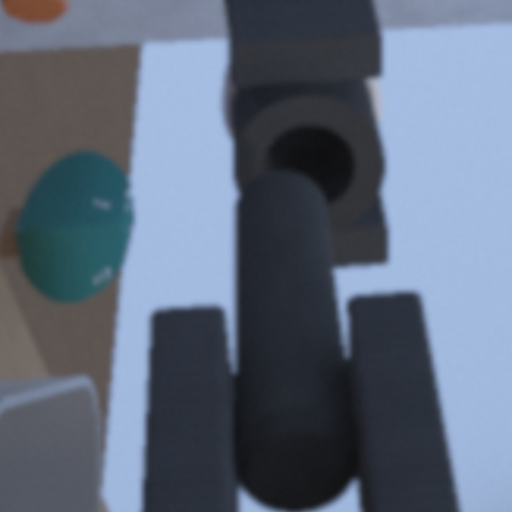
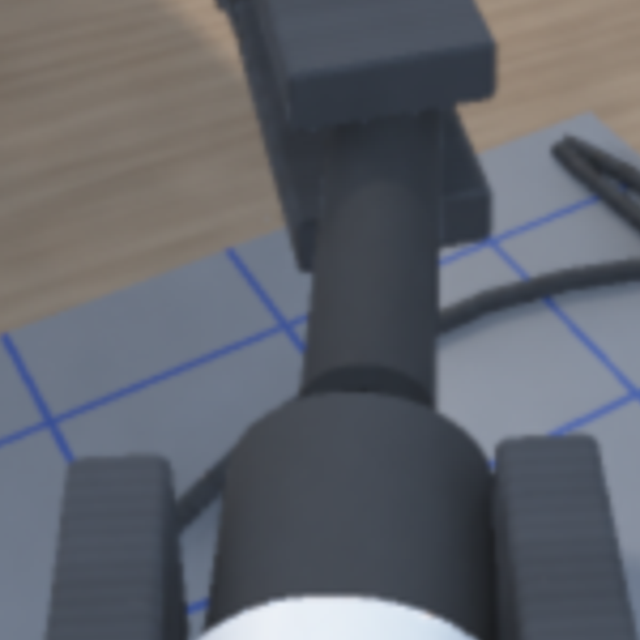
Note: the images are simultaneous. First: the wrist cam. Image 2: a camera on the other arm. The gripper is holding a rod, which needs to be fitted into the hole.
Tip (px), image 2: x=365, y=426

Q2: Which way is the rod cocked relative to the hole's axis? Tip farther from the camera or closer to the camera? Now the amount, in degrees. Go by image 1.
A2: 0 degrees
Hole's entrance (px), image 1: x=309, y=167
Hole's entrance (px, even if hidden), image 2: x=360, y=484
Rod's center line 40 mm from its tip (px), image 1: x=295, y=443
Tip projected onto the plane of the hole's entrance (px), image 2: x=359, y=520

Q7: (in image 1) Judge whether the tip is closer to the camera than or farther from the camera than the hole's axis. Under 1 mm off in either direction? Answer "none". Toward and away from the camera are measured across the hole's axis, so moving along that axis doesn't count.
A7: none

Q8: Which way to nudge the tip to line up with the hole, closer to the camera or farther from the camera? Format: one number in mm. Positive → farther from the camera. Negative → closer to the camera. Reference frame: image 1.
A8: 0.0
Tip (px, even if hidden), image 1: x=279, y=206
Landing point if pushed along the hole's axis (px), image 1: x=277, y=170
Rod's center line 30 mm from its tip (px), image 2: x=383, y=170

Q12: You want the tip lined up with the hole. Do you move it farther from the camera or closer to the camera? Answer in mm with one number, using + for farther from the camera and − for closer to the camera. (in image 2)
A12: -4.1

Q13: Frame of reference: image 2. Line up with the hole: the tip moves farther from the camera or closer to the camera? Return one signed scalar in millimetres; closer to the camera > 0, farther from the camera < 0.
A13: 4.1
